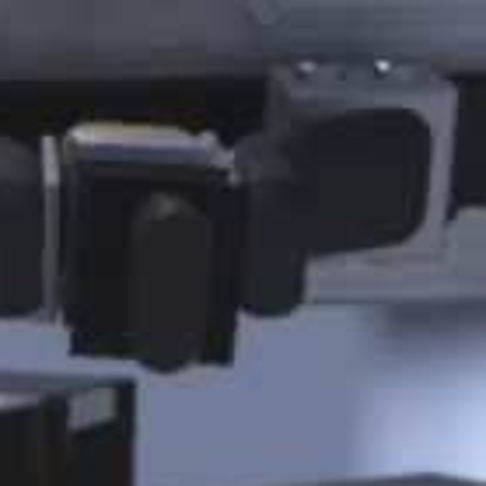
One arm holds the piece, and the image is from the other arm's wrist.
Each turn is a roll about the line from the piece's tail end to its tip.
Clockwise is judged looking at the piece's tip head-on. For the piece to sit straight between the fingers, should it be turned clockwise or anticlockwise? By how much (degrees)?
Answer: 4° anticlockwise
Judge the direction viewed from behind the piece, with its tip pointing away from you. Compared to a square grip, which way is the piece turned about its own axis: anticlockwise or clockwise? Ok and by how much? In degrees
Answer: 4° anticlockwise
